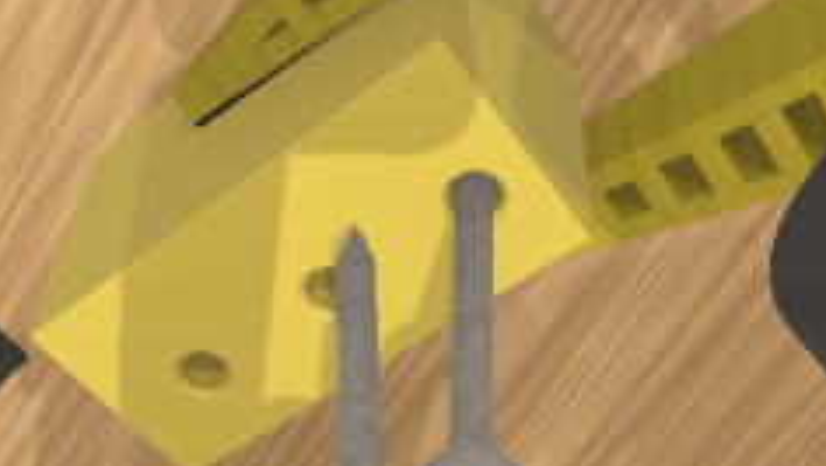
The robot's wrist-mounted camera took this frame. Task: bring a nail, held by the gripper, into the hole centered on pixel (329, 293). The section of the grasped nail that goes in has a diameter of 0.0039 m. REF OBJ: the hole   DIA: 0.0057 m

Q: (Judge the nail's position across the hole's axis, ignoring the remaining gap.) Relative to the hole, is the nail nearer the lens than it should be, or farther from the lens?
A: Nearer
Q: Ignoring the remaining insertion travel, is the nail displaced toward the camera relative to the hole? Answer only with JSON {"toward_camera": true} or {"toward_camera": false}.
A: {"toward_camera": true}
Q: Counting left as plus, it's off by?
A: -1.8 mm
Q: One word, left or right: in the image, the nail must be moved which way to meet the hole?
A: left
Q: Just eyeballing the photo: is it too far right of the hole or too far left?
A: It's too far right.
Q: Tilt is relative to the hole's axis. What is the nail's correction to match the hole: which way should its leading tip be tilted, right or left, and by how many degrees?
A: Right, 4.5 degrees
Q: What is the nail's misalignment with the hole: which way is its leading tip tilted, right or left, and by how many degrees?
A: Left, 4.5 degrees
